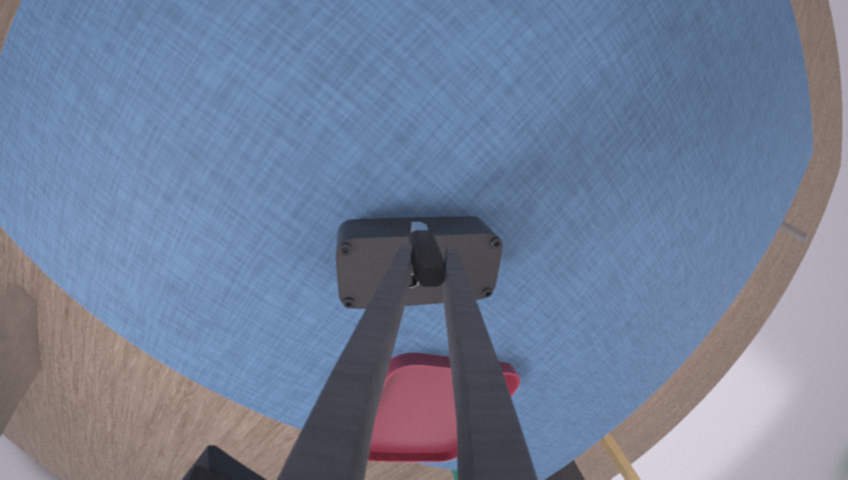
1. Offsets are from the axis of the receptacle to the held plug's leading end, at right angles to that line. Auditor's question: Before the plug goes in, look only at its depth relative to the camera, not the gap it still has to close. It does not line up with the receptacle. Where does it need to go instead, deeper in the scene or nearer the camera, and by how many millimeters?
Deeper in the scene, 31.2 mm
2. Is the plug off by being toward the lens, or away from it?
Toward the lens, 31.2 mm.
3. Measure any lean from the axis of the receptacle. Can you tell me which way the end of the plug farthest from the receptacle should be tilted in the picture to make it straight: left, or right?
Right
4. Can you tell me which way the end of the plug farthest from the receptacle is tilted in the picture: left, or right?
Left
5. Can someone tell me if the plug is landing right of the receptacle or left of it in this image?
It's landing right of it.
